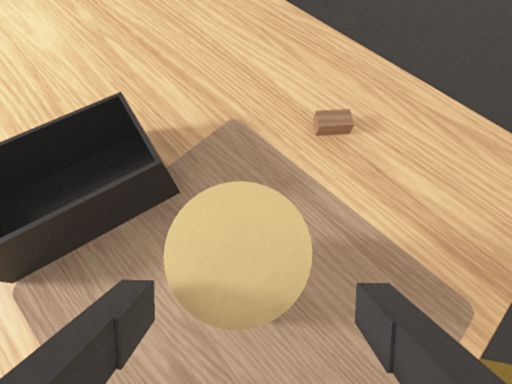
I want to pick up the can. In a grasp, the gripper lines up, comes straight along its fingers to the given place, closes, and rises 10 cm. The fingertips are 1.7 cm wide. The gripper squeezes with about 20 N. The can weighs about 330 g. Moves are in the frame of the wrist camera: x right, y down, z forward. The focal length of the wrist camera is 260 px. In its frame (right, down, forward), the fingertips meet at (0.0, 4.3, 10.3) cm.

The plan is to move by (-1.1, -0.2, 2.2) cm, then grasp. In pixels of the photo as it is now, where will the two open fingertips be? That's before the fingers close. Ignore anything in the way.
(149, 276) and (313, 279)

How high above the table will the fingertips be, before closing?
10.7 cm

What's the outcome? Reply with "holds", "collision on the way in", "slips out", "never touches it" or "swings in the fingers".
holds
